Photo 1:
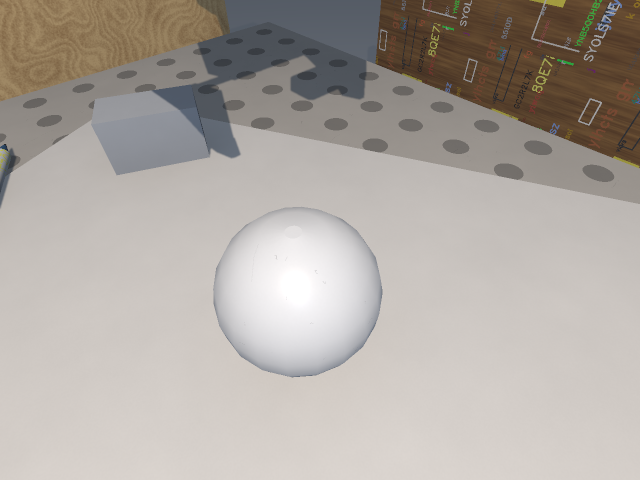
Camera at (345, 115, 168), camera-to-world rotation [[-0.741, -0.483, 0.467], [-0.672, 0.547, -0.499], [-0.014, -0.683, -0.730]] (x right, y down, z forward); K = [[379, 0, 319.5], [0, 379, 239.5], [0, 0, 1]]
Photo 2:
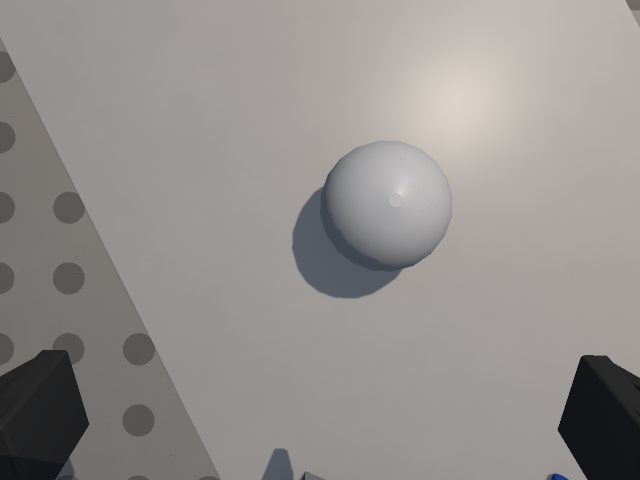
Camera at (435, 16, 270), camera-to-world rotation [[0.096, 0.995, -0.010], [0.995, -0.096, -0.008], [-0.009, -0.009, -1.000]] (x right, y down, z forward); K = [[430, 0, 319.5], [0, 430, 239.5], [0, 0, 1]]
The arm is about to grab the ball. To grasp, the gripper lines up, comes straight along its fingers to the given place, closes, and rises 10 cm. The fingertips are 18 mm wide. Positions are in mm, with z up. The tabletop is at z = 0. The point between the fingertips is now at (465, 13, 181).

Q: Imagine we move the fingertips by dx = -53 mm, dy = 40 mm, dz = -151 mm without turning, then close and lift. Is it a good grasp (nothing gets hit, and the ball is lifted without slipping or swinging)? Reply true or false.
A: true

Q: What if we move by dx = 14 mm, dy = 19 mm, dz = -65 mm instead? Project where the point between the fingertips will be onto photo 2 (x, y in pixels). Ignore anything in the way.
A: (379, 362)

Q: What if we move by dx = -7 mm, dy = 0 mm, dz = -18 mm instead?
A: (320, 337)

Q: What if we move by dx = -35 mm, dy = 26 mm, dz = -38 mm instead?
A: (399, 222)

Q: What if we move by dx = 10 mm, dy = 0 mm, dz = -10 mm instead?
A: (326, 420)
